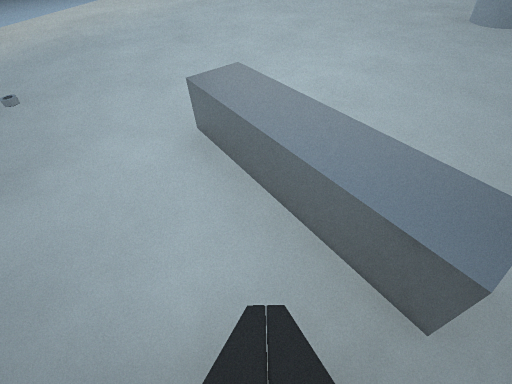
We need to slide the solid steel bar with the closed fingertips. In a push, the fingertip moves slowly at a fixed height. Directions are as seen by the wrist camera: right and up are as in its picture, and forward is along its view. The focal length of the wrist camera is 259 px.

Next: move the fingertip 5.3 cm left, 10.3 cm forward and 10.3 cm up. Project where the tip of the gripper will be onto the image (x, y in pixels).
(181, 97)

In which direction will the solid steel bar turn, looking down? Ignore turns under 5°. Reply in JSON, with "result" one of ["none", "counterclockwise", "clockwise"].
{"result": "none"}
